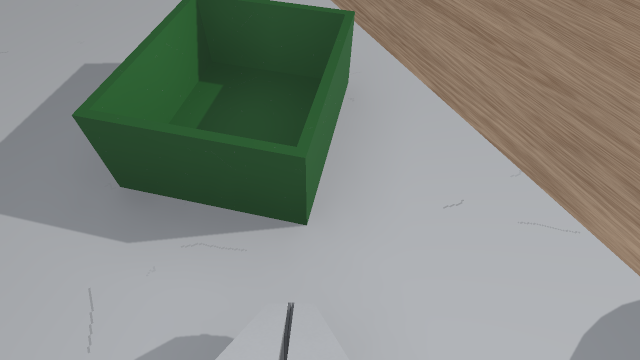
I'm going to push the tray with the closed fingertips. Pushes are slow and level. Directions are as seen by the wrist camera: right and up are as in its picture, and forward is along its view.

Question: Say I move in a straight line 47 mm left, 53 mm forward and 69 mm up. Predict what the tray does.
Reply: It slides, and turns clockwise by about 15° (seen from above).

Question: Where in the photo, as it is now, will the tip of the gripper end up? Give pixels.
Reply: [195, 125]

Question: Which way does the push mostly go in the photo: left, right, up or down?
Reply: up

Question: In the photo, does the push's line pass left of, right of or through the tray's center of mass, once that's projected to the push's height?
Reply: Left of it
